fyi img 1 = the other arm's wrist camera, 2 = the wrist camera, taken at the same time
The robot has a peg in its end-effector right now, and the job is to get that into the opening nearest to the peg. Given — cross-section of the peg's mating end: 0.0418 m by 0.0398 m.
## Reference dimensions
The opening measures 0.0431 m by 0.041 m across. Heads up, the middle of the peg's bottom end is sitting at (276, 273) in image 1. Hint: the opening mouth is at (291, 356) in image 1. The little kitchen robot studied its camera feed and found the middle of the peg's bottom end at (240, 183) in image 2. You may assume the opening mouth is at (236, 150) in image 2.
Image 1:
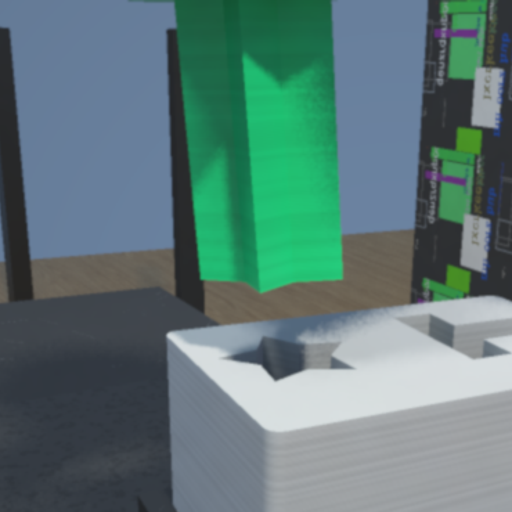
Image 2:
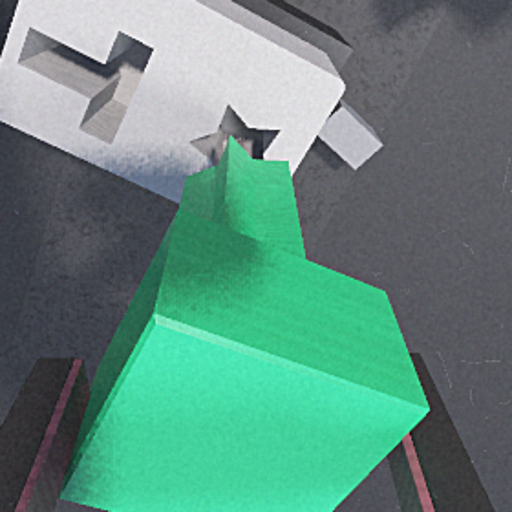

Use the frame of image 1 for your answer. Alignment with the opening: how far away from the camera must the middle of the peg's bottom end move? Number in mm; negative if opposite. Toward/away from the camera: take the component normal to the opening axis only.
+0.2
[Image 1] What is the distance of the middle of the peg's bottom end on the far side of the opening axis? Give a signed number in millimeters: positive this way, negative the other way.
-0.2
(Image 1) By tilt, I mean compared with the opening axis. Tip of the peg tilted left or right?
Right
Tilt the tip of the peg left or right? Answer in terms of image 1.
Left
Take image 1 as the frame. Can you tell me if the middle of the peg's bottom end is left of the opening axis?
yes
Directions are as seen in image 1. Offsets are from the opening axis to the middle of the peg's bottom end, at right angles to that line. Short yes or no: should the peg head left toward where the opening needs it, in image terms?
No
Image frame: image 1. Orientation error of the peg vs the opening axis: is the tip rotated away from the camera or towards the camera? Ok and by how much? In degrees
0°
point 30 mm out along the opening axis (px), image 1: (292, 261)
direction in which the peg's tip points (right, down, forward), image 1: [0.02, 0.94, 0.33]
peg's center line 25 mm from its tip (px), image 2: (239, 217)
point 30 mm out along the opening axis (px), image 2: (231, 179)
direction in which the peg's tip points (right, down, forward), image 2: [-0.02, -0.43, 0.90]
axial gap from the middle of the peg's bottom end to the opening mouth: 26.2 mm
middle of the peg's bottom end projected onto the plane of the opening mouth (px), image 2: (243, 157)
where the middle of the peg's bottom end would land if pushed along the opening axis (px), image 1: (275, 356)
